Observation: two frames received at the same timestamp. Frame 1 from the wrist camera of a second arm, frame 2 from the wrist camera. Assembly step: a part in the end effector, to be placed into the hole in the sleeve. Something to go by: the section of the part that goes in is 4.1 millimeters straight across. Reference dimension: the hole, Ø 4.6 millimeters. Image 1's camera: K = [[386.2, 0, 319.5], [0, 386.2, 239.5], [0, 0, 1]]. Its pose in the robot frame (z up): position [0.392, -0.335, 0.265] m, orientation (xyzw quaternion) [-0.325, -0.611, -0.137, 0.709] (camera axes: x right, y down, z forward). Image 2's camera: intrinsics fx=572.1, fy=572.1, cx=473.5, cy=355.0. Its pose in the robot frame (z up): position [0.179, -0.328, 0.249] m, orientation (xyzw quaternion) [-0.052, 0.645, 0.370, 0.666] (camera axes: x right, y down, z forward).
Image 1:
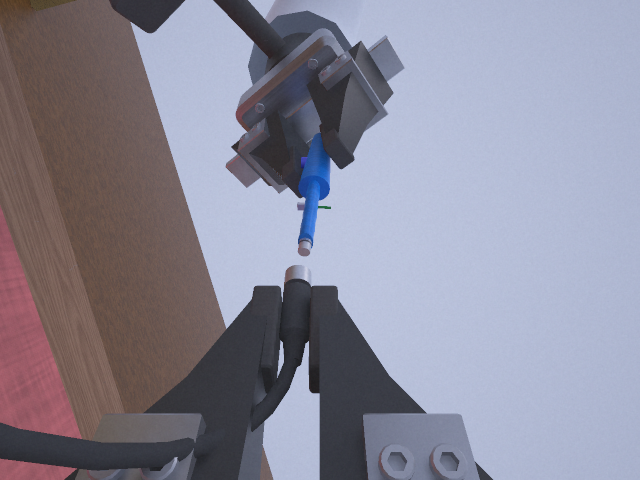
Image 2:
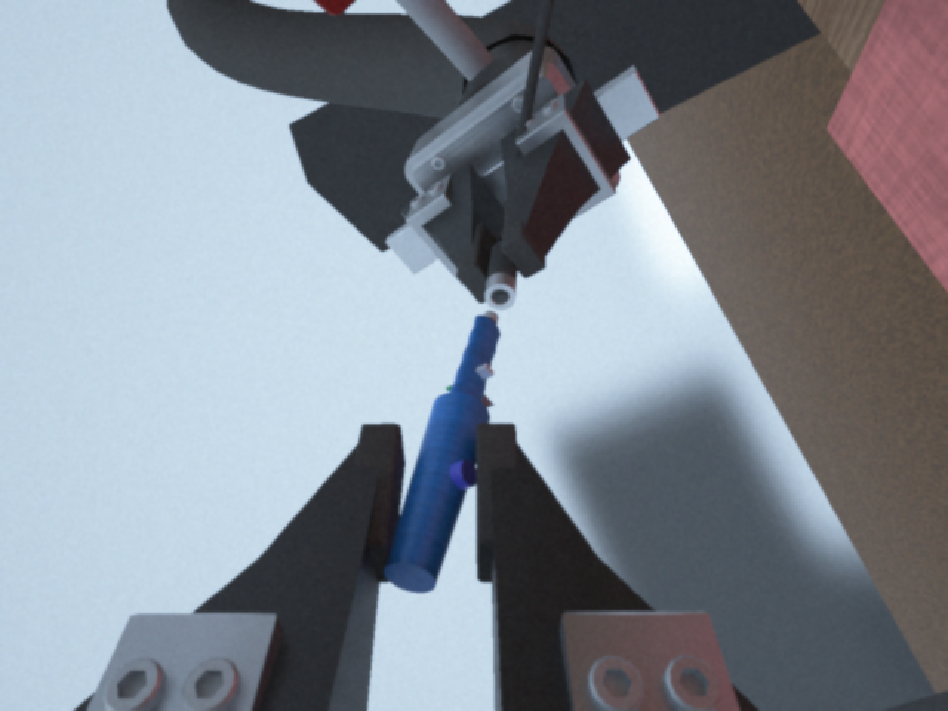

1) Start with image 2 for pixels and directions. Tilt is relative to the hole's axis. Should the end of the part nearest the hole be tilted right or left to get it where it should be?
left
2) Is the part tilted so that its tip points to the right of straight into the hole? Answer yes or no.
yes
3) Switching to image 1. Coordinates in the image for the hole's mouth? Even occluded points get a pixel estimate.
[298, 274]
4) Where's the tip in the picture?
[303, 252]
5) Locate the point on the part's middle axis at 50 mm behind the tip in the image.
[317, 165]
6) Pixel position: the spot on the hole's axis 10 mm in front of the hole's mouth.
[299, 252]
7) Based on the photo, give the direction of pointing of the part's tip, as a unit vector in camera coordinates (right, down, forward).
[-0.08, 0.69, -0.72]
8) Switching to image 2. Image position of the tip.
[490, 316]
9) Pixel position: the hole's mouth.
[500, 297]
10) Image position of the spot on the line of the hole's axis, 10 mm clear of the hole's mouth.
[497, 320]
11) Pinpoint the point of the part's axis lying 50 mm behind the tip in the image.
[441, 476]
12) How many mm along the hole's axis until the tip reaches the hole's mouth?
9 mm
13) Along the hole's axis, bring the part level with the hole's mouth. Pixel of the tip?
[493, 296]
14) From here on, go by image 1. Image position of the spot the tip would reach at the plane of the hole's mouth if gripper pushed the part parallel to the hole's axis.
[303, 271]
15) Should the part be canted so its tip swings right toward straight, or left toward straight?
Right
